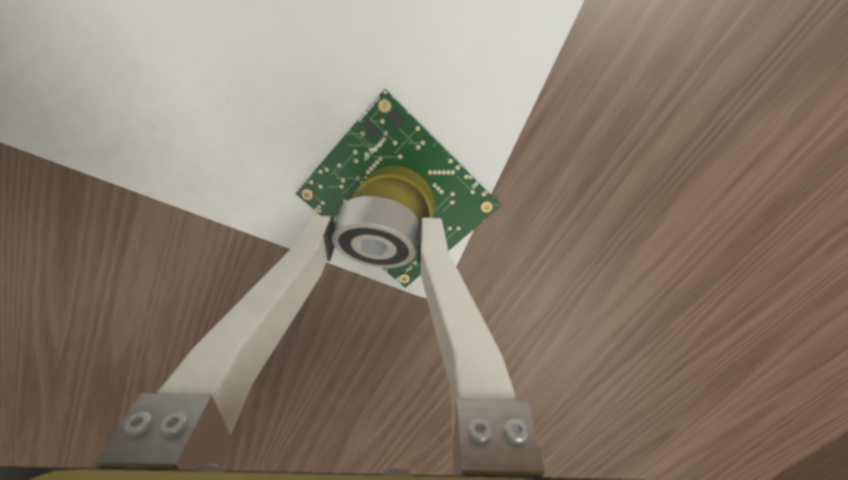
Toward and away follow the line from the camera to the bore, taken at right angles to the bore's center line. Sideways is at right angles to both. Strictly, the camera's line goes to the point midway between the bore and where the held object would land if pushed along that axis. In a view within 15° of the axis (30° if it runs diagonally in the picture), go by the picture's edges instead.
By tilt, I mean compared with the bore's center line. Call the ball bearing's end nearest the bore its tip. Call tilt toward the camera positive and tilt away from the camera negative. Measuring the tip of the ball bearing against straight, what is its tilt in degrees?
+31°

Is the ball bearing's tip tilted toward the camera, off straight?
Yes.

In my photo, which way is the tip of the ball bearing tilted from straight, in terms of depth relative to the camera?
Toward the camera

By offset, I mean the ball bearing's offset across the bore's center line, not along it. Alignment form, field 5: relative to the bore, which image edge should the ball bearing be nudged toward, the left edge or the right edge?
Right edge
